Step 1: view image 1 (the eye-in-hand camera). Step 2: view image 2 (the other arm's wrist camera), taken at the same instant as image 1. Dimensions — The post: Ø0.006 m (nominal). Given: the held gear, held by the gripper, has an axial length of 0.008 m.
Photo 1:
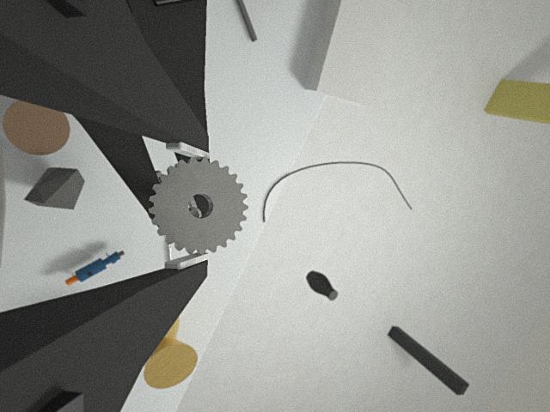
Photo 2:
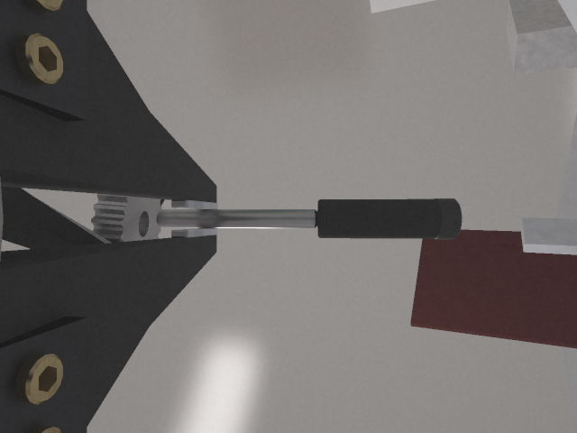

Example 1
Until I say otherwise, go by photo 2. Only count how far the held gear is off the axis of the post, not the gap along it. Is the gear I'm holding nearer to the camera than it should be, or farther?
It's nearer than it should be.

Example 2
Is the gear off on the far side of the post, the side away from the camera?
No

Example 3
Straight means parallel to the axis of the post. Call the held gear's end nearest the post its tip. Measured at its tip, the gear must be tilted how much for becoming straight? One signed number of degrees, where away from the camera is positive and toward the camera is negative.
-2°

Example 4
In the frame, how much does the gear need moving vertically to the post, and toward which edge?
2 mm, toward the top edge

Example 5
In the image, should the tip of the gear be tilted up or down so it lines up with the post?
up
